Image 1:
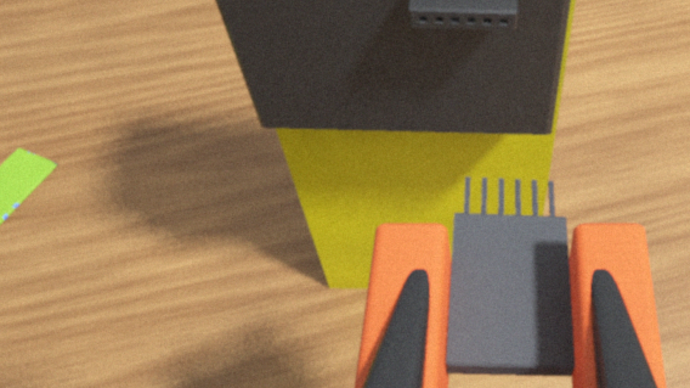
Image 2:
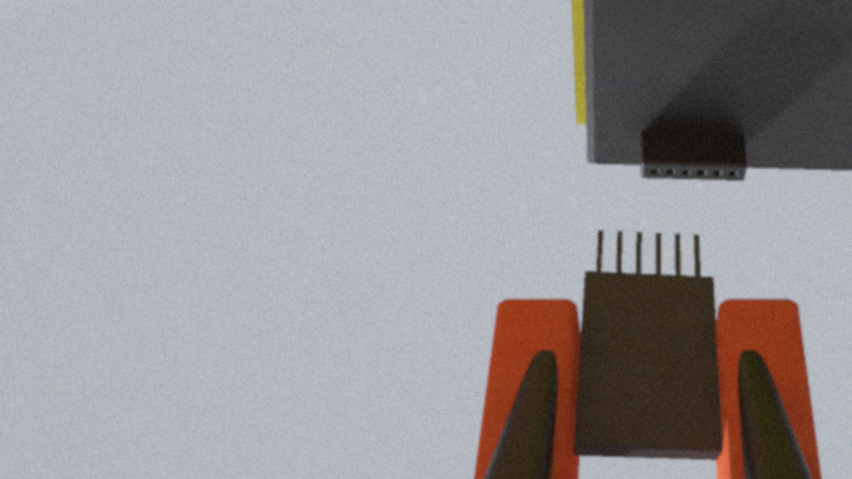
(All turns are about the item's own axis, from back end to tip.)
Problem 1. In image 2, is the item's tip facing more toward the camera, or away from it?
away
